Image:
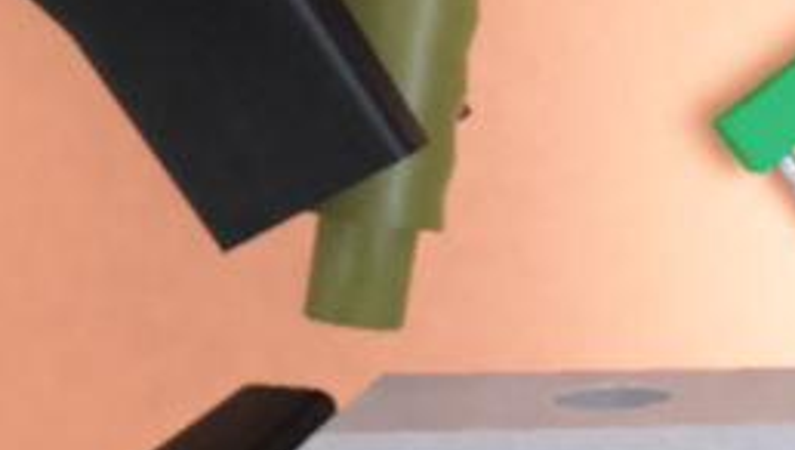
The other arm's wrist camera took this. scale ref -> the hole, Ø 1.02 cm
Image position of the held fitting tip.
[353, 322]
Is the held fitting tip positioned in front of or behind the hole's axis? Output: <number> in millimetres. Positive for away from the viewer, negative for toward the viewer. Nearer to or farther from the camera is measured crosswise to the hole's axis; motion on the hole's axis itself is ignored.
+13
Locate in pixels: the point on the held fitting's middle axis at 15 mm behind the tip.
[378, 162]
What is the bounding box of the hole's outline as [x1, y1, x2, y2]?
[554, 384, 671, 408]
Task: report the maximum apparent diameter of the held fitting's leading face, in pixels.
98
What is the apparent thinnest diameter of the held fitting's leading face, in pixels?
11
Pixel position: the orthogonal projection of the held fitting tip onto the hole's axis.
[612, 335]
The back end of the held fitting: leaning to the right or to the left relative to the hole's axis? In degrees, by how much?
11° right
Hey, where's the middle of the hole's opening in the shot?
[613, 395]
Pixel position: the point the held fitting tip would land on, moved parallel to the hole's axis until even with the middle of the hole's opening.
[356, 380]
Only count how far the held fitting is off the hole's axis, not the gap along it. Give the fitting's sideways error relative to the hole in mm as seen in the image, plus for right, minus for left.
-22 mm
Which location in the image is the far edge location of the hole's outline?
[608, 384]
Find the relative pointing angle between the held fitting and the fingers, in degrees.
39
